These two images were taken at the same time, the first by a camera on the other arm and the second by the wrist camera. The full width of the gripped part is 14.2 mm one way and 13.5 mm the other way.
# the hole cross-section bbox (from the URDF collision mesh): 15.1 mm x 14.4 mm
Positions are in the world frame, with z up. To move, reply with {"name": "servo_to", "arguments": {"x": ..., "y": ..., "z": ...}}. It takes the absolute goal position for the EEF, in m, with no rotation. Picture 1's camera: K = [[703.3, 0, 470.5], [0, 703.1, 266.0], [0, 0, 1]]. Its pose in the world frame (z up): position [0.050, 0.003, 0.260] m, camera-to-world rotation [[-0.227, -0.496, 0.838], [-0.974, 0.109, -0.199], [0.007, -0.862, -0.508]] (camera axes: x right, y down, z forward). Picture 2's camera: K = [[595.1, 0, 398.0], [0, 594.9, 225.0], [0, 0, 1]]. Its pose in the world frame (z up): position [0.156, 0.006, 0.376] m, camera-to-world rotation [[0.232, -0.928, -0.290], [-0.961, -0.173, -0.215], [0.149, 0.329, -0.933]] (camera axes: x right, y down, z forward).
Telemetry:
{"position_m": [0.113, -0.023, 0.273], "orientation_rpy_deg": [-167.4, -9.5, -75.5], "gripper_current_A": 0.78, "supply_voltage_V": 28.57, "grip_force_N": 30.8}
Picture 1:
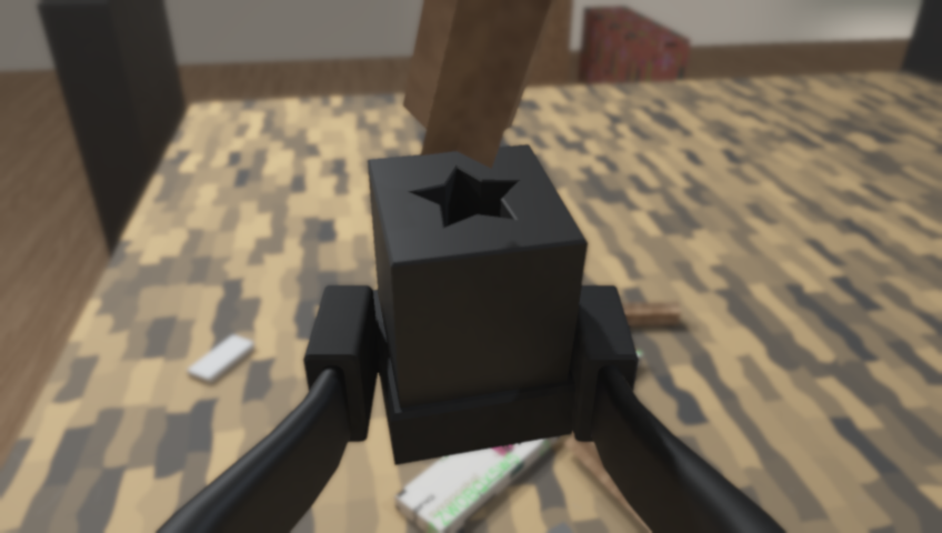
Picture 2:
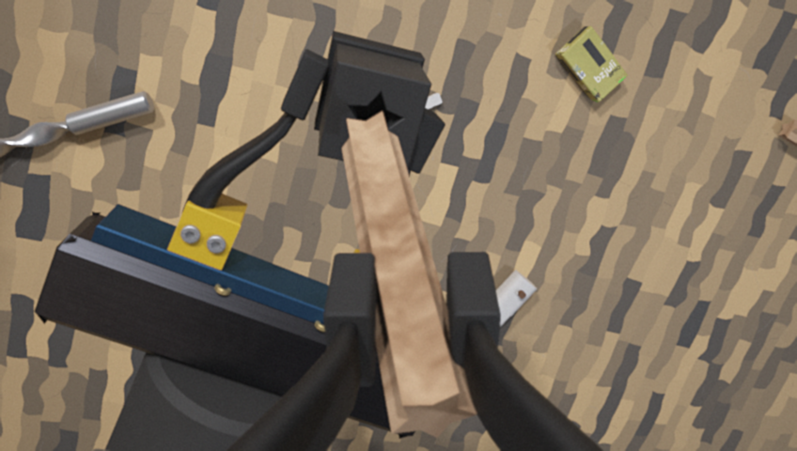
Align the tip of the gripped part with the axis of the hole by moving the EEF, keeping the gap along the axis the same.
{"name": "servo_to", "arguments": {"x": 0.114, "y": -0.025, "z": 0.273}}

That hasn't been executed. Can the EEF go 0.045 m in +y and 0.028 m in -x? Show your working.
Now at [0.113, -0.023, 0.273]
Move by [-0.028, 0.045, 0.000]
x: 0.113 - 0.028 = 0.085
y: -0.023 + 0.045 = 0.022
z: 0.273 + 0.000 = 0.273
=> {"name": "servo_to", "arguments": {"x": 0.085, "y": 0.022, "z": 0.273}}
